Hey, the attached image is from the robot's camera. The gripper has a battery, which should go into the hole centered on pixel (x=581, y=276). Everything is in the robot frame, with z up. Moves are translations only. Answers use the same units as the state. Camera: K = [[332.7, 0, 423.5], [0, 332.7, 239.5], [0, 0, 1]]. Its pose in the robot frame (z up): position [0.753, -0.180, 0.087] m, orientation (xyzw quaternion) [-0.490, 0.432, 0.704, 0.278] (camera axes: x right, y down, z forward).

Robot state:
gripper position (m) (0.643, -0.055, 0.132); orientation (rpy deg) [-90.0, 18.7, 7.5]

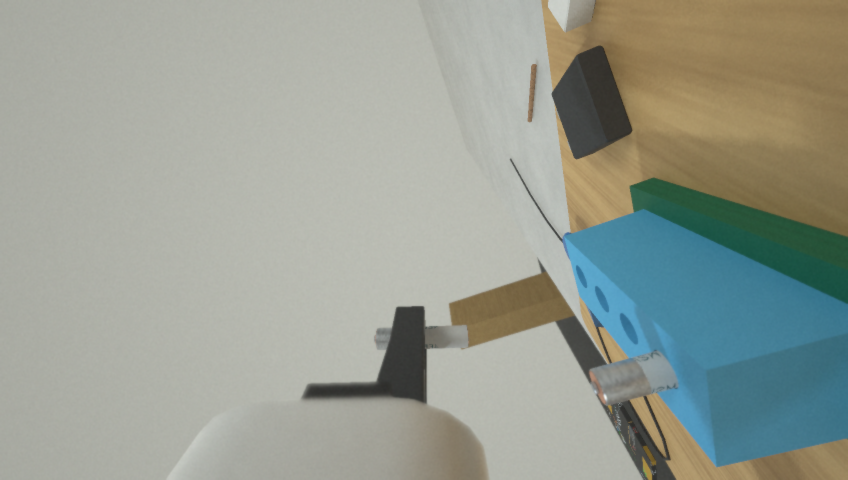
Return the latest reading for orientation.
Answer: [-90.0, 18.7, 7.5]
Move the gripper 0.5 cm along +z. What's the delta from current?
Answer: (0.000, 0.000, 0.005)
